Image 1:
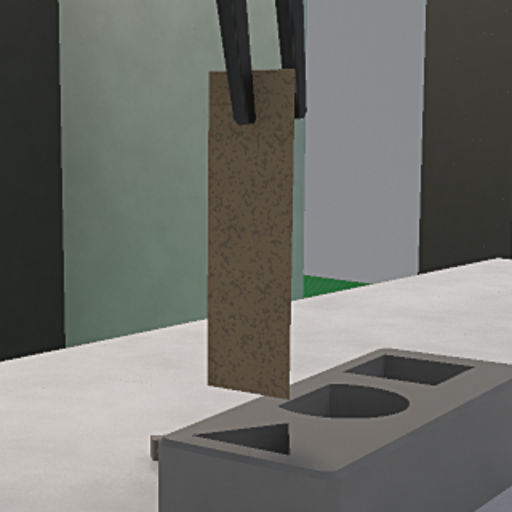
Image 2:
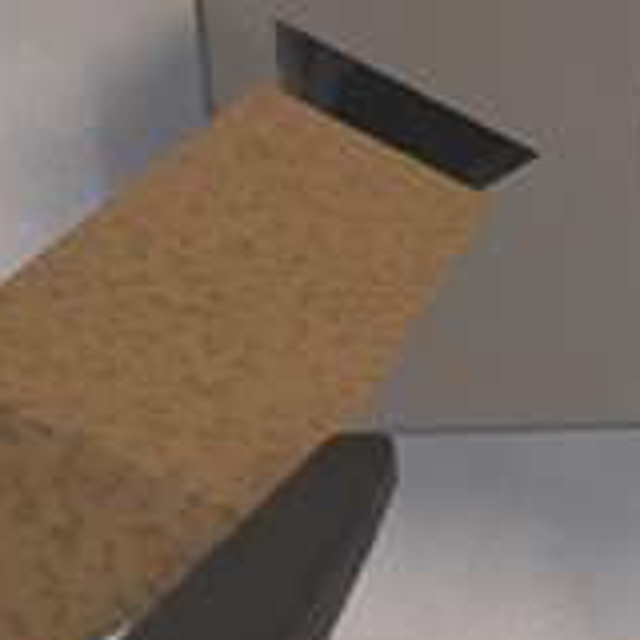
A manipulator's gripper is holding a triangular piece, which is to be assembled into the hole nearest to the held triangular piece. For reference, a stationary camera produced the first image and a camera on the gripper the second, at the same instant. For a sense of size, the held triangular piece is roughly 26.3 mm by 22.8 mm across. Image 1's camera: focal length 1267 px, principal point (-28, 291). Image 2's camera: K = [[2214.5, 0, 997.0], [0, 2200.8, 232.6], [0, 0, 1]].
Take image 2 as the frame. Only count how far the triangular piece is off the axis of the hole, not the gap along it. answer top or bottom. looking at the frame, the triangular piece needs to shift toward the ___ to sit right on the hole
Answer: top
